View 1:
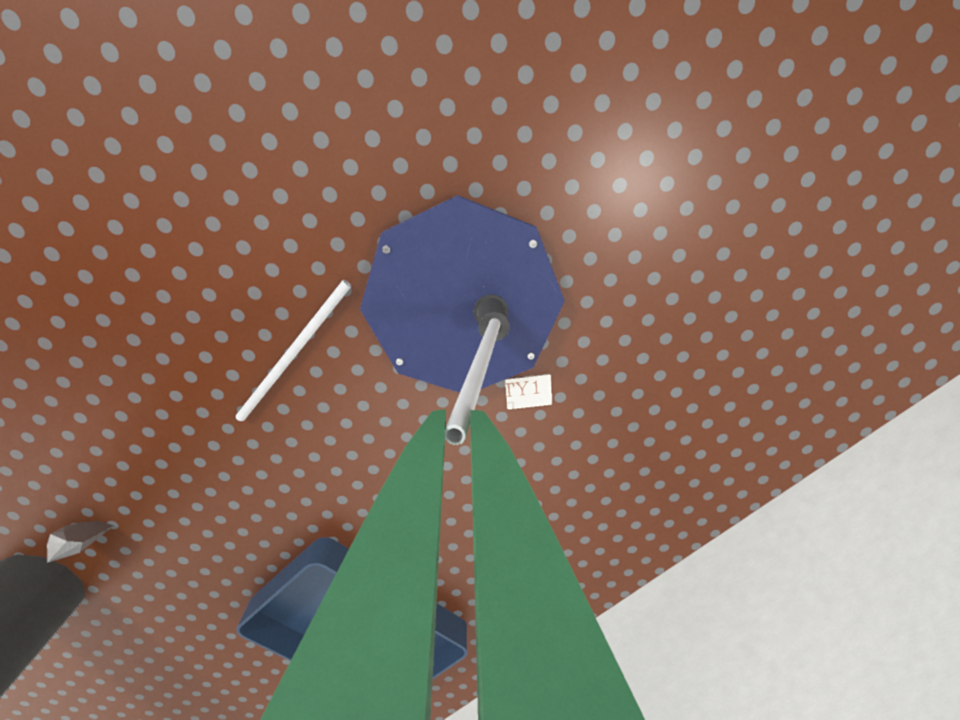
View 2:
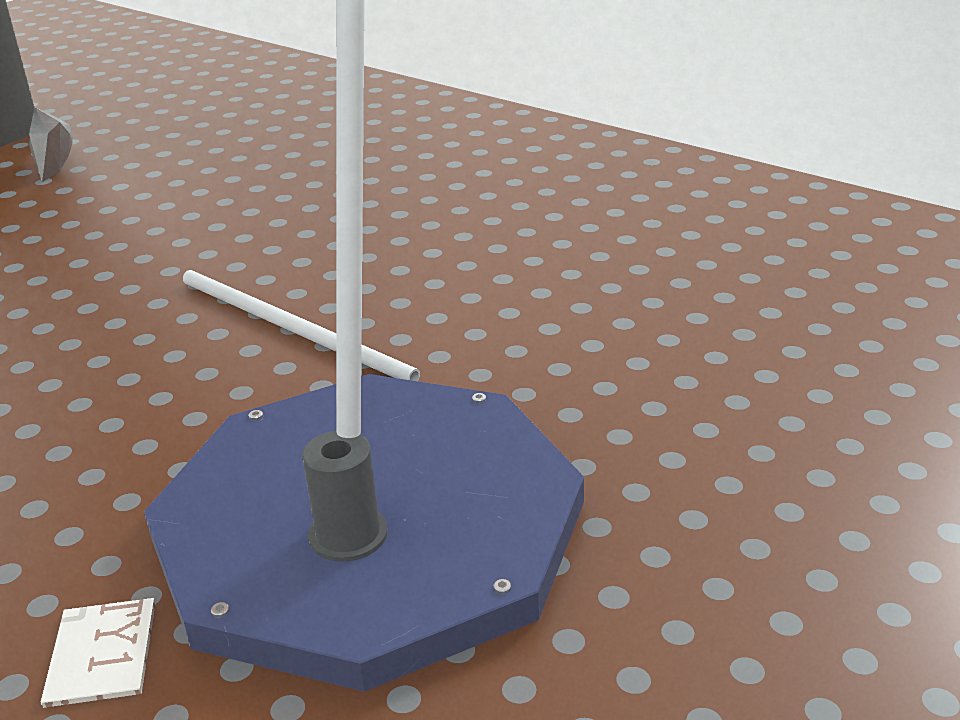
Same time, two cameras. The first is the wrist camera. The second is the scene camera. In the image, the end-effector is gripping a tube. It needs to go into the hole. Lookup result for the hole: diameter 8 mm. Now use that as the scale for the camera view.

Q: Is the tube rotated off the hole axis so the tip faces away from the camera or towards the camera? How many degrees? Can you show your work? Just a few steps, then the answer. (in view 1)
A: Tip at (494, 323)
50 mm back along its center line: (485, 350)
If it were straight, that would be at (502, 361)
The difference has a component of 13.2 px towards the camera
At about 2.02 px/mm, that's 13.2 / 2.02 = 6.5 mm
Its back end leans asin(6.5 / 50) = 7° that way, so its tip points away from the camera
Answer: 7 degrees away
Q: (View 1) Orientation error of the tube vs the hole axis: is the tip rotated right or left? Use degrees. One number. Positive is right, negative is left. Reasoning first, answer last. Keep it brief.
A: Tip at (494, 323)
50 mm back along its center line: (485, 350)
If it were straight, that would be at (502, 361)
The difference has a component of 14.7 px left
At about 2.22 px/mm, that's 14.7 / 2.22 = 6.6 mm
Its back end leans asin(6.6 / 50) = 8° that way, so its tip points right
Answer: 8
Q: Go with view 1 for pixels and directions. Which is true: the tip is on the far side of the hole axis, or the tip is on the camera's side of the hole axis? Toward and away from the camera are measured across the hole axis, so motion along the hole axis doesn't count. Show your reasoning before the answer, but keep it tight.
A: View 1: tip at (494, 323), hole at (494, 327)
View 2: tip at (348, 432), hole at (335, 449)
Let g be the gap along the axis, d the offset away from view 1's camera, and s the offset to the right in view 1
s ≈ 0.7 mm
In view 1 it looks -1.8 mm out along the axis: 0.35 g + 0.94 d = -1.8
In view 2 it looks 3.9 mm out along the axis: 0.81 g - 0.02 d - 0.59 s = 3.9
Solving: g = 5.2 mm, d = -3.9 mm
Answer: Camera's side
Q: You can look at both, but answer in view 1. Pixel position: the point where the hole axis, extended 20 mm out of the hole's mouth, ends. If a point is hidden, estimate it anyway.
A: (496, 340)
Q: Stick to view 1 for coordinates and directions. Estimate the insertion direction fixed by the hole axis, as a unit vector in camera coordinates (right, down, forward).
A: [-0.04, -0.41, 0.91]
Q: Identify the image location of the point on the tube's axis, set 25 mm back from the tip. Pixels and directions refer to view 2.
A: (349, 344)
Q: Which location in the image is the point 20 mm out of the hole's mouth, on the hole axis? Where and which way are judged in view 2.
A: (326, 386)
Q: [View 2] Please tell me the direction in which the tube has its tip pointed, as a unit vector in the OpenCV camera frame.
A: [-0.05, 0.92, 0.39]
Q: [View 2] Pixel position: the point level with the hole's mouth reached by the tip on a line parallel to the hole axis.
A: (350, 448)
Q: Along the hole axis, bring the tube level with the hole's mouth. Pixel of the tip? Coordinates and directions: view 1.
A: (494, 320)
